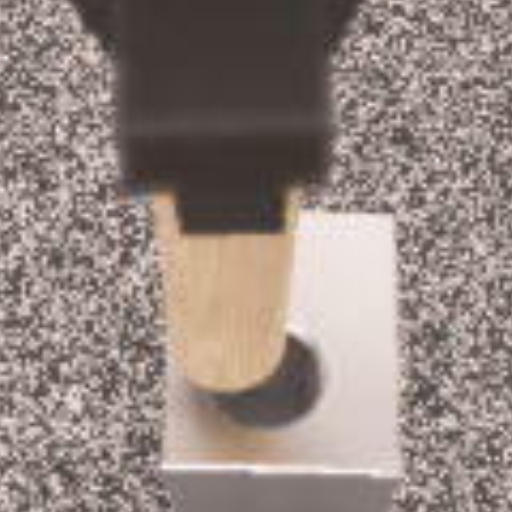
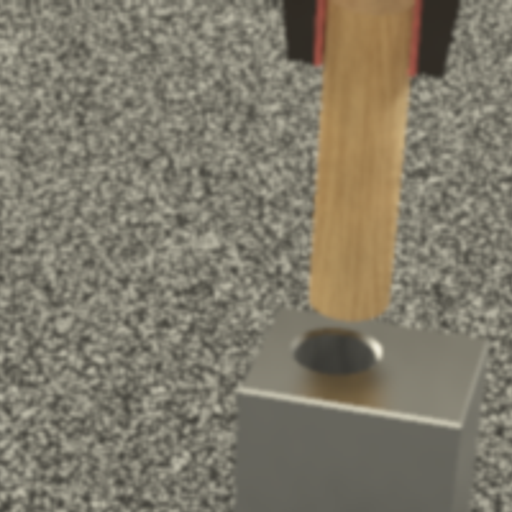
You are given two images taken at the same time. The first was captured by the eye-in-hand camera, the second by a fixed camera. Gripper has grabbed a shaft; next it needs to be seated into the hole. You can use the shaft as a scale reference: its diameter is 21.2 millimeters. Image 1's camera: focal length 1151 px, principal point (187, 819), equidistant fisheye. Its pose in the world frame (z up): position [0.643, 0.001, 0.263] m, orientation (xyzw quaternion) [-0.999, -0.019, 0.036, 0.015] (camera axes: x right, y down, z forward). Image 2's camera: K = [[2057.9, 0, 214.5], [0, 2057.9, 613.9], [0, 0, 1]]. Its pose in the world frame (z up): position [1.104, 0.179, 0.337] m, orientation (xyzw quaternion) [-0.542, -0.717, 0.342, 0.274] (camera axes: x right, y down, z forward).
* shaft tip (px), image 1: (226, 338)
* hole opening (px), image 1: (264, 372)
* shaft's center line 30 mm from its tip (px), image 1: (227, 258)
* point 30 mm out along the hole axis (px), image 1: (262, 302)
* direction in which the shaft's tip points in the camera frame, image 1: [0.03, 0.04, 1.00]
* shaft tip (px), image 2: (349, 299)
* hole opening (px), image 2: (335, 351)
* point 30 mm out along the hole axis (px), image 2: (342, 249)
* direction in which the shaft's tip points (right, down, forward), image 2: [-0.02, 0.76, 0.65]
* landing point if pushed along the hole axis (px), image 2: (346, 339)
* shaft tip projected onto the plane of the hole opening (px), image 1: (229, 365)

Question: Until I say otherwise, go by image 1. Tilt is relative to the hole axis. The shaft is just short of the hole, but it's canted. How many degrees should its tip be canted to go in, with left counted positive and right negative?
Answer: -2°

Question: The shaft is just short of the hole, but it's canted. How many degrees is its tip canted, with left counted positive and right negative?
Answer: +2°

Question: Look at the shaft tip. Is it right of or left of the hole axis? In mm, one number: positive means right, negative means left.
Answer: -7

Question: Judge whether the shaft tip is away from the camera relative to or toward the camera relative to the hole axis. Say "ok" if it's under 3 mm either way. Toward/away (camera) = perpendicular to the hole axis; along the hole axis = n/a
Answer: ok

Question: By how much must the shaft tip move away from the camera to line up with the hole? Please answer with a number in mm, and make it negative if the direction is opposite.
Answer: -2
